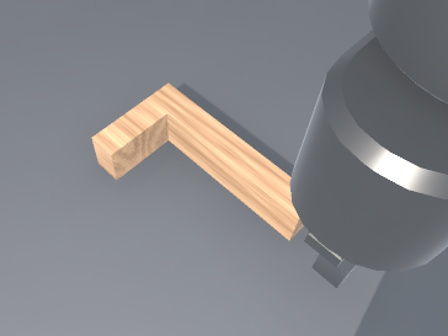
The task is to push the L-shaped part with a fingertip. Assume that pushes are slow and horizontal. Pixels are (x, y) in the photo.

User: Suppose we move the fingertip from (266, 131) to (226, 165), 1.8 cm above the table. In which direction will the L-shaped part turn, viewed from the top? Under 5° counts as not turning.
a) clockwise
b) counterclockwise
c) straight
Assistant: a
